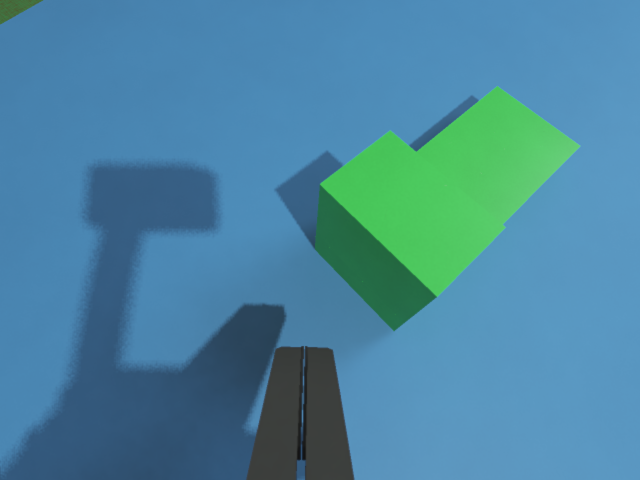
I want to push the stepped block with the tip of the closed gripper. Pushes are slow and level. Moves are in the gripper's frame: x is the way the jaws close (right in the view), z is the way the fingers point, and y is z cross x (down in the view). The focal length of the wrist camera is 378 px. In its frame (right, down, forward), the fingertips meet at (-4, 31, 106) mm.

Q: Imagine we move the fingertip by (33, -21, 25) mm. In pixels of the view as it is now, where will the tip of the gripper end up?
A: (409, 246)

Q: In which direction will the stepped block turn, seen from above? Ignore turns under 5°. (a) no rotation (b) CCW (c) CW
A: a
